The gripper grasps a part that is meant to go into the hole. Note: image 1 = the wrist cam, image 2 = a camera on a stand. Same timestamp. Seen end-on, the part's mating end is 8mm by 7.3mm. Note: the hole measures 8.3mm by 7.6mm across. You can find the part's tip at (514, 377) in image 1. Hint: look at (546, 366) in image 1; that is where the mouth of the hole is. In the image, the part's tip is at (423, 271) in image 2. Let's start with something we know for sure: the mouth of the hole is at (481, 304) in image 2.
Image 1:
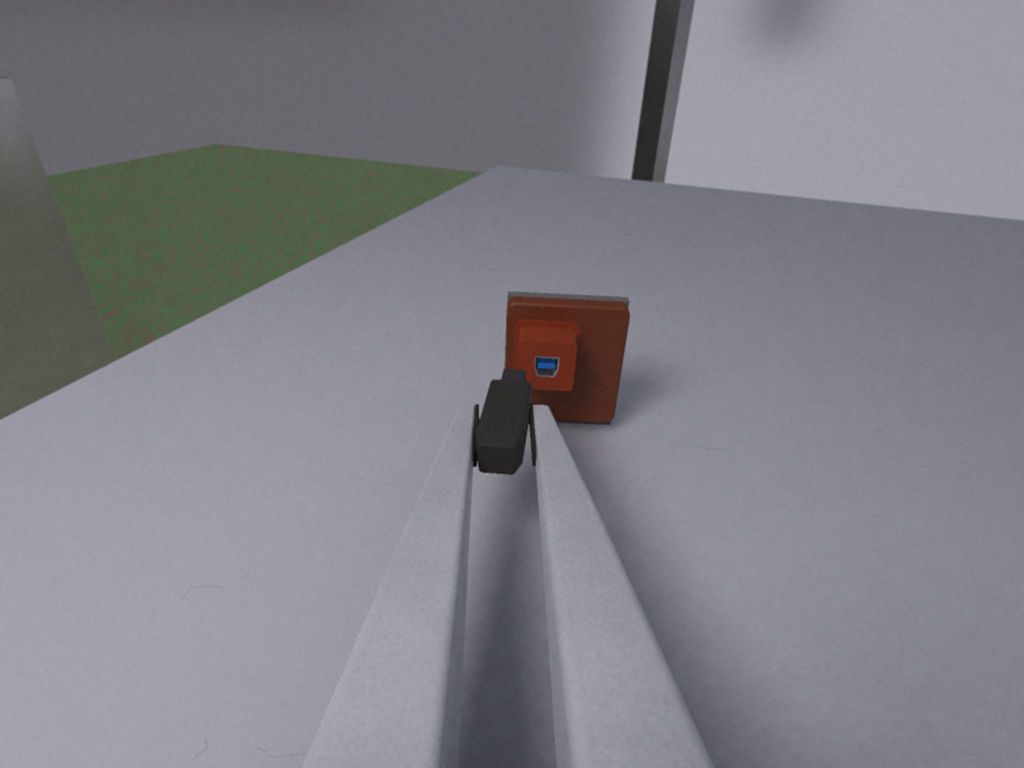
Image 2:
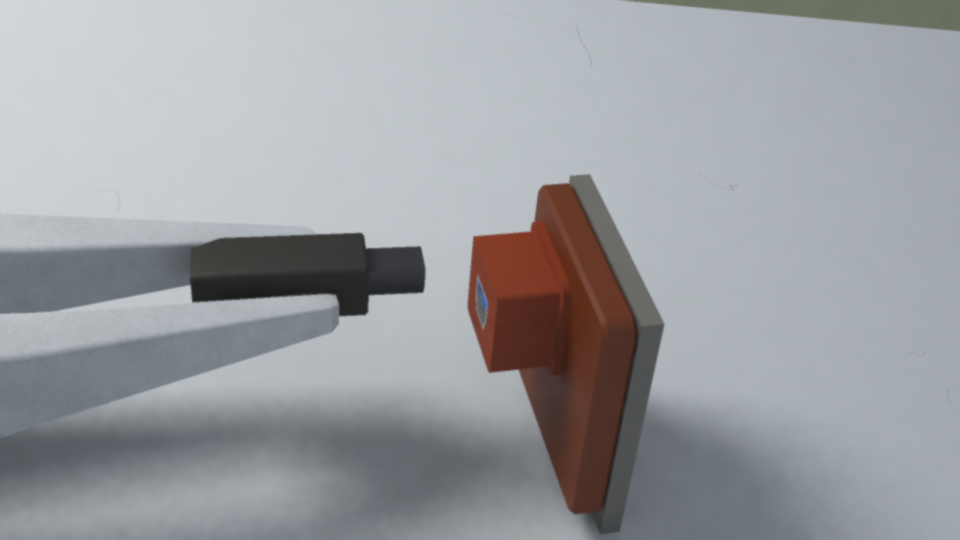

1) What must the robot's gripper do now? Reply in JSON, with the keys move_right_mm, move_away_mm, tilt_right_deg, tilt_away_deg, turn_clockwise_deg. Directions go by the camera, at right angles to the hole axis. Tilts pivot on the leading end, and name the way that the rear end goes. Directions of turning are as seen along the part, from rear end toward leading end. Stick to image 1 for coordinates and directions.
{"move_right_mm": 11.6, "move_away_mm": 0.9, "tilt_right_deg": 4, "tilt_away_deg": 0, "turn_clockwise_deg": 2}
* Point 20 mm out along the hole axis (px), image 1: (547, 395)
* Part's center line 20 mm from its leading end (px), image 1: (508, 408)
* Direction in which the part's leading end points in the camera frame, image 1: [0.11, -0.52, 0.85]
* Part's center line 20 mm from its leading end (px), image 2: (327, 275)
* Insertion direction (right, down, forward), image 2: [0.97, -0.09, 0.22]
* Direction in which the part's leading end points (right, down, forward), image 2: [0.99, -0.04, 0.16]
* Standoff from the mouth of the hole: 10.1 mm
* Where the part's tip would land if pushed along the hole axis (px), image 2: (469, 267)
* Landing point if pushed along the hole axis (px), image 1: (515, 363)
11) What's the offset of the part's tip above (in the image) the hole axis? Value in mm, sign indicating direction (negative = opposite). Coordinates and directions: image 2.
+8.0
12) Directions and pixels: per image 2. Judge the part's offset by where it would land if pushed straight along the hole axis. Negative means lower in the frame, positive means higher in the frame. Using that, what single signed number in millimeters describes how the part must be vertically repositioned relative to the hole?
-8.0 mm
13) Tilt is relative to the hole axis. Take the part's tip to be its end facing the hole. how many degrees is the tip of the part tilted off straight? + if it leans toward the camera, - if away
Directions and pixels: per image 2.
+3°
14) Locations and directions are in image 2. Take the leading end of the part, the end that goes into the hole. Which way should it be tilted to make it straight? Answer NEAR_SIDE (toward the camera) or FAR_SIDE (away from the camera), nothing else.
FAR_SIDE
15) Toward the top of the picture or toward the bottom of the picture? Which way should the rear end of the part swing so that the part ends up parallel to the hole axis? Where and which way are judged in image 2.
Down
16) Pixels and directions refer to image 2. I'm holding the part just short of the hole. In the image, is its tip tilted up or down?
Down
